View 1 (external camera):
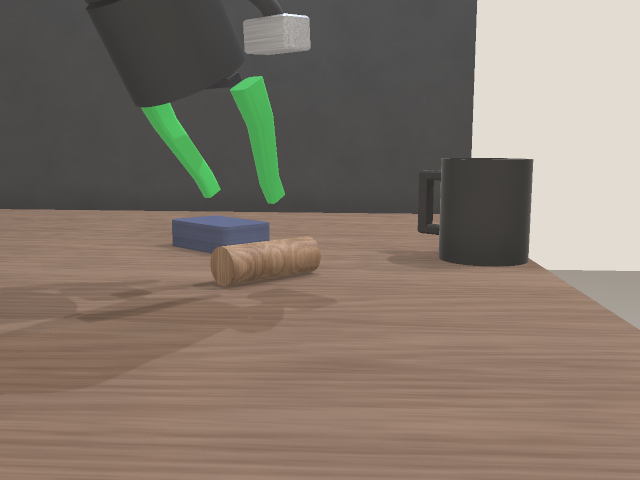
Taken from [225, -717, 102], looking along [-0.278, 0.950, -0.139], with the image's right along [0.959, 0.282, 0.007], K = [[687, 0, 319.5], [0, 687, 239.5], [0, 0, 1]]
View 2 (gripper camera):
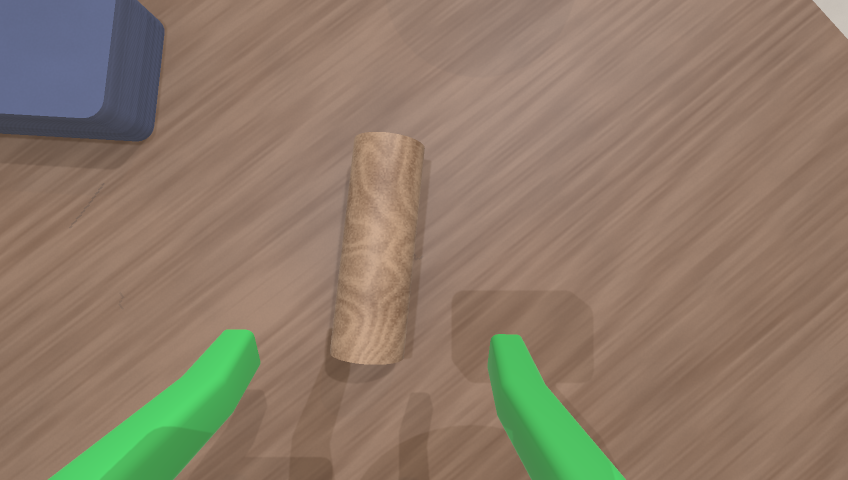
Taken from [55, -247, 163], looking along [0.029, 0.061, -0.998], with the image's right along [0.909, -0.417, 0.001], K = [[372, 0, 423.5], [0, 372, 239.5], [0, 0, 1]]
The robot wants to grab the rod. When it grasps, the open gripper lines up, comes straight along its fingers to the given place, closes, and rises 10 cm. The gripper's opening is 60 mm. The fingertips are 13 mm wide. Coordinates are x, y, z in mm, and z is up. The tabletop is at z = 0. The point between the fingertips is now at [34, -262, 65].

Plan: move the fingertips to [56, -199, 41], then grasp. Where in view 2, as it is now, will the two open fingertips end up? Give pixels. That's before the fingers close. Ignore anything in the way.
[276, 134] and [454, 138]

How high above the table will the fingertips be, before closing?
41 mm

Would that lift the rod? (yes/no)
no
